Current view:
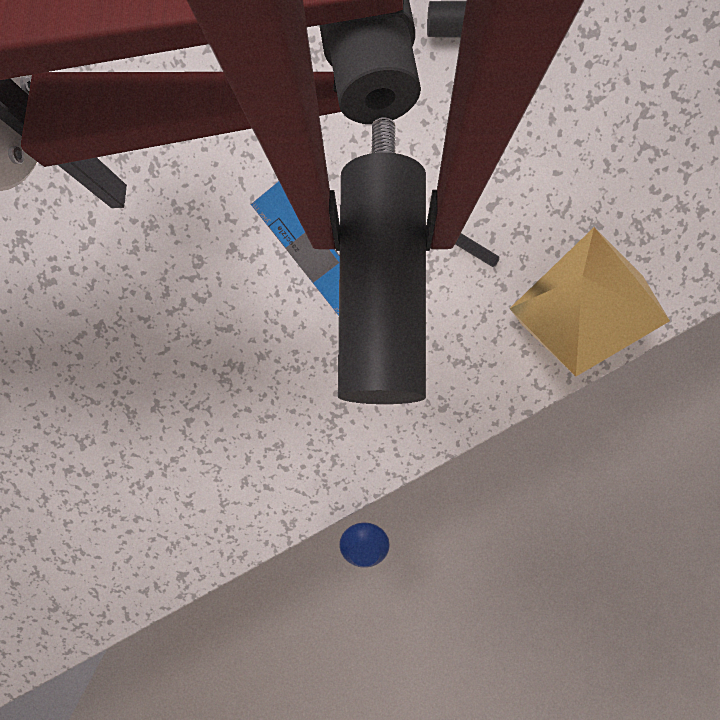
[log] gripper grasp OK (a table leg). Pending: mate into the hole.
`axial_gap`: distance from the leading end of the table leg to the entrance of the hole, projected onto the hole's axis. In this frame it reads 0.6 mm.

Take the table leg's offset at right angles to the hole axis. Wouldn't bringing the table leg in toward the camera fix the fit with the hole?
Yes
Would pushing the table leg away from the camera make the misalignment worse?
Yes
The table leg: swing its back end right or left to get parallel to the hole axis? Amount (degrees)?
right, 9.7 deg
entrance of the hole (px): (380, 99)
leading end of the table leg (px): (383, 124)
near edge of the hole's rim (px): (378, 88)
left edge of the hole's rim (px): (364, 102)
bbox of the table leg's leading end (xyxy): [372, 116, 395, 131]
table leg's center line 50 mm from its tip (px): (382, 316)
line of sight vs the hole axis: 53.3 deg
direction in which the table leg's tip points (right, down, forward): [0.02, -0.97, 0.22]
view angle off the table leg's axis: 54.8 deg
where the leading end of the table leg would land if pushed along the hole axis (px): (383, 122)
